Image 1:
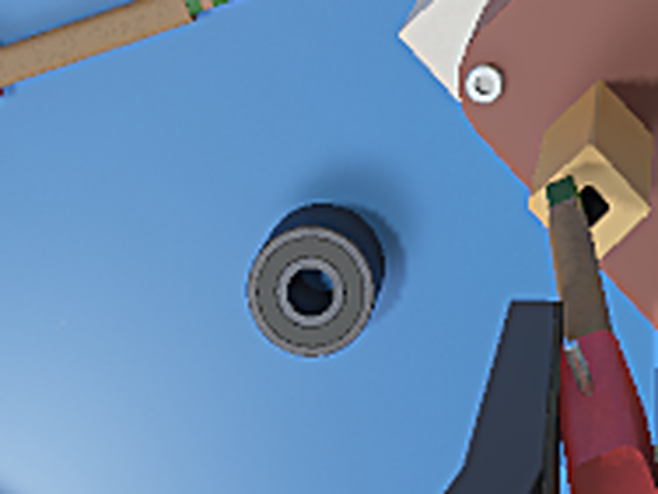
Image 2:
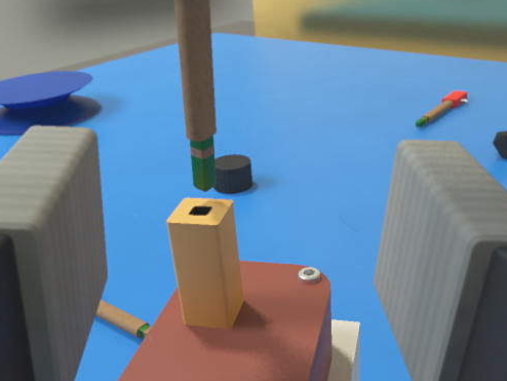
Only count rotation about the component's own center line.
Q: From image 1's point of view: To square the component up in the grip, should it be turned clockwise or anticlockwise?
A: clockwise
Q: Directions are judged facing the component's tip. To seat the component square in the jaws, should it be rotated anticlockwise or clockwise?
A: anticlockwise
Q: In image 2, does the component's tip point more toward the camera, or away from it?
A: away
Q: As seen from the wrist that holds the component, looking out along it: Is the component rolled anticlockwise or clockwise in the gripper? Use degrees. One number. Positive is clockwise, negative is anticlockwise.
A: -22
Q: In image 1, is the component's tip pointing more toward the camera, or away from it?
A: away
